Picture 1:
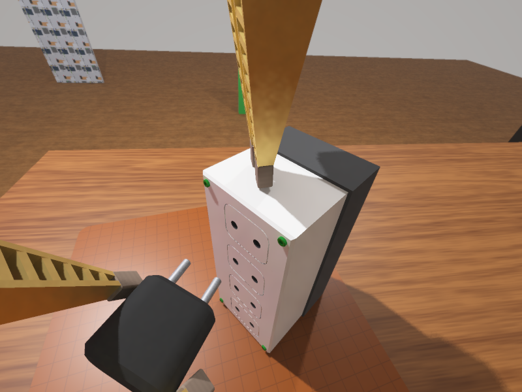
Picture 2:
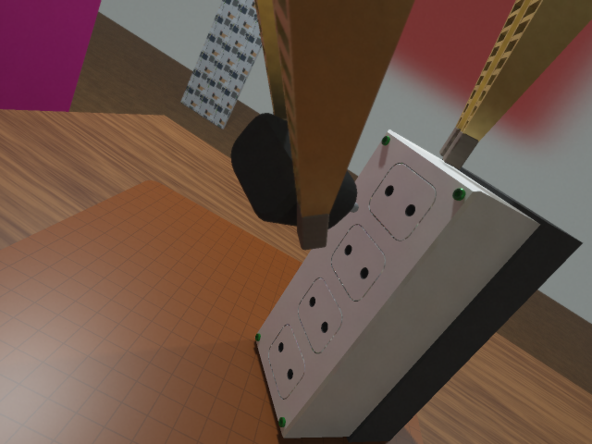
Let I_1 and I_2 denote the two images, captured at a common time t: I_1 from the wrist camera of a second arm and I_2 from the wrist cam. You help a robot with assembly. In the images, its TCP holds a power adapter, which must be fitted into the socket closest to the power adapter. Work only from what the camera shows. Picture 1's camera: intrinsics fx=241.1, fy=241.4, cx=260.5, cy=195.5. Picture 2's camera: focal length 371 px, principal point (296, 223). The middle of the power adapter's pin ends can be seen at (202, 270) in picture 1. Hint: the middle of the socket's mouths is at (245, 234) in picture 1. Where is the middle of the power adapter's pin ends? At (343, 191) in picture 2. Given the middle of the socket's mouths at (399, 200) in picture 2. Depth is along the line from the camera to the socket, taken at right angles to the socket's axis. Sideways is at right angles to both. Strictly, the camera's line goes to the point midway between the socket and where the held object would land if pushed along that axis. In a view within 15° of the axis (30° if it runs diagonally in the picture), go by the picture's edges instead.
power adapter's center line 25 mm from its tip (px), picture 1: (172, 313)
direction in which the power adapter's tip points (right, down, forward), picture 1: [0.38, -0.55, 0.74]
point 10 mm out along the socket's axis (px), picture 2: (384, 193)
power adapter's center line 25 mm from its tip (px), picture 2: (310, 180)
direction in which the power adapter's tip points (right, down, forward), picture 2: [0.62, 0.10, 0.78]
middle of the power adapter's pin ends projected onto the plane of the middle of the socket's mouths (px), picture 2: (389, 210)
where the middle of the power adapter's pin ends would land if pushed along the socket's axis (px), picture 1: (243, 240)

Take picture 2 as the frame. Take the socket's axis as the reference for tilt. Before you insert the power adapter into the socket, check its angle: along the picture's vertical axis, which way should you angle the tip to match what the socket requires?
Down

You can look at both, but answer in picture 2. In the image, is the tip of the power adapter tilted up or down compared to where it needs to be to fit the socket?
up

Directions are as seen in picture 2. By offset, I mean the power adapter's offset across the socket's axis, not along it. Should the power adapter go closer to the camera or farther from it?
Closer

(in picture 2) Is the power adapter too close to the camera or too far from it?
Too far

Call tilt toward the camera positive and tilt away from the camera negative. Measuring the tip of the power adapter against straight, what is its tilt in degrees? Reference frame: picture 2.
-21.8°

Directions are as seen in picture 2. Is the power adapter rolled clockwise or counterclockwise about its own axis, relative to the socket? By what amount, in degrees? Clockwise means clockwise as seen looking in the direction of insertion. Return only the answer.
13.6° clockwise

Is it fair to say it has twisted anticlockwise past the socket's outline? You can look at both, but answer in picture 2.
No

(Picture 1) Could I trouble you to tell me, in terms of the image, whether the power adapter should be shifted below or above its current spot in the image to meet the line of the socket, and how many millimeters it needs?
Above, 2.2 mm

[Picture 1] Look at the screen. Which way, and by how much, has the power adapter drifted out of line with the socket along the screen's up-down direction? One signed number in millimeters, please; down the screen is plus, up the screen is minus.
+2.2 mm
